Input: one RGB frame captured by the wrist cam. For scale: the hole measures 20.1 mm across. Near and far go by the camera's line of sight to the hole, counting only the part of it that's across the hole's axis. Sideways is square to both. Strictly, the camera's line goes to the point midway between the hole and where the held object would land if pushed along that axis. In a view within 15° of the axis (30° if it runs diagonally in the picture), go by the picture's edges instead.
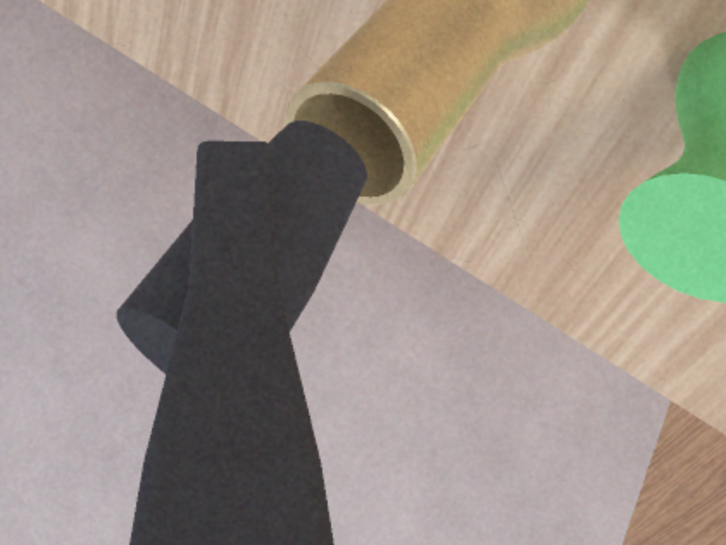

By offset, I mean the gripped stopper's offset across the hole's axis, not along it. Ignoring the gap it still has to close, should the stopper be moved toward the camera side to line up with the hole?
No
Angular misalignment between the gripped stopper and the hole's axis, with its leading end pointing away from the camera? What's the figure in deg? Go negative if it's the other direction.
-11
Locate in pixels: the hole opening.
(347, 146)
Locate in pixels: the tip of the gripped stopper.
(324, 156)
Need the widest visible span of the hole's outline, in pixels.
125 px
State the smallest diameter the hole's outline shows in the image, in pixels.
83 px
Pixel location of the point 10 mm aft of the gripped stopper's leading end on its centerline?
(289, 204)
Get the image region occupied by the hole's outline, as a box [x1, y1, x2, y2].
[293, 93, 403, 197]
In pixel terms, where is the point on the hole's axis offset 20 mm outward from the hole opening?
(281, 222)
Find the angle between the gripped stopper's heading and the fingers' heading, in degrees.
36°
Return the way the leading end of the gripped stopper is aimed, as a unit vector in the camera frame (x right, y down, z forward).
[0.55, -0.66, 0.51]
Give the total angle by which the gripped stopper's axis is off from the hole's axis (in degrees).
12°
